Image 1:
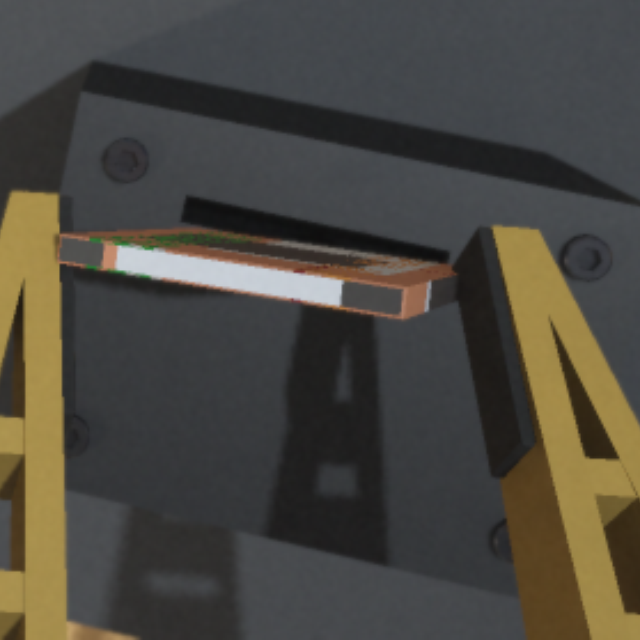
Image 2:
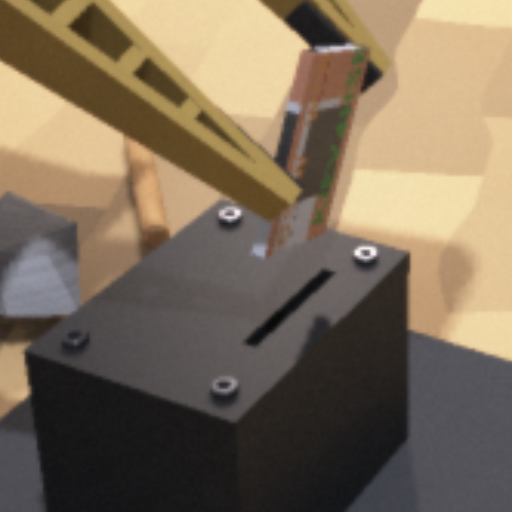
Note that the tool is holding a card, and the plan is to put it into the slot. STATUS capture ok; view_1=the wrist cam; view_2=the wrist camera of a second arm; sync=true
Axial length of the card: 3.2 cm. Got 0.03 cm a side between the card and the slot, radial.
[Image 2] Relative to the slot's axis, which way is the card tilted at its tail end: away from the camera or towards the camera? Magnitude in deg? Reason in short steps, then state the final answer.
If it were straight, the card would be seen about 59° from end-on
It's seen about 75° from end-on
Its tail end leans 75 - 59 = 16° away from the camera, so its leading end points towards the camera
Answer: 16° away

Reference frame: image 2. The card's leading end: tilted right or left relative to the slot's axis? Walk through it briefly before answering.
Leading end at (289, 244)
30 mm back along its center line: (334, 60)
If it were straight, that would be at (282, 71)
The difference has a component of 53.1 px right
At about 6.69 px/mm, that's 53.1 / 6.69 = 7.9 mm
Its tail end leans asin(7.9 / 30) = 15° that way, so its leading end points left
Answer: Left

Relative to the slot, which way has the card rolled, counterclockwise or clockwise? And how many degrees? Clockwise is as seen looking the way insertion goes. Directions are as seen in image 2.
6° counterclockwise
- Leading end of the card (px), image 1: (330, 259)
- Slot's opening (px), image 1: (313, 236)
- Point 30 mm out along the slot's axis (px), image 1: (360, 311)
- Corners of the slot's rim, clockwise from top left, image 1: (186, 195), (450, 251), (444, 278), (180, 221)
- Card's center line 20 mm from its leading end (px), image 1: (268, 267)
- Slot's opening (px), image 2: (290, 306)
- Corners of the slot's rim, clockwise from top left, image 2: (241, 343), (323, 268), (336, 272), (255, 347)
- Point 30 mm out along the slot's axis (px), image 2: (284, 141)
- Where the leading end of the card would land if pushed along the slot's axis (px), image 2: (291, 306)
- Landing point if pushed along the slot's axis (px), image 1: (314, 234)
